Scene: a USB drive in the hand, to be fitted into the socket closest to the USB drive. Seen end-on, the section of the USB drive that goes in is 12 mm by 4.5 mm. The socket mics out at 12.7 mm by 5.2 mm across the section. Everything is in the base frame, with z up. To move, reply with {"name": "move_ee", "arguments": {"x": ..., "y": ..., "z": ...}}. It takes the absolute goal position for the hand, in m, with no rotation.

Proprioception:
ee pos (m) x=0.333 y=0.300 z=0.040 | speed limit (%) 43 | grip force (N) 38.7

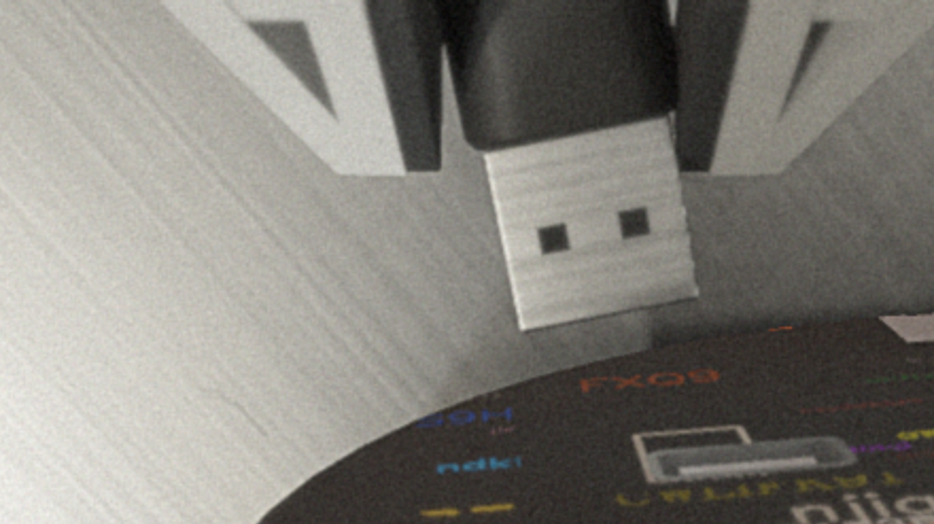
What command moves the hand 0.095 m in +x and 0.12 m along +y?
{"name": "move_ee", "arguments": {"x": 0.428, "y": 0.420, "z": 0.040}}
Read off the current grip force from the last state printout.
38.7 N
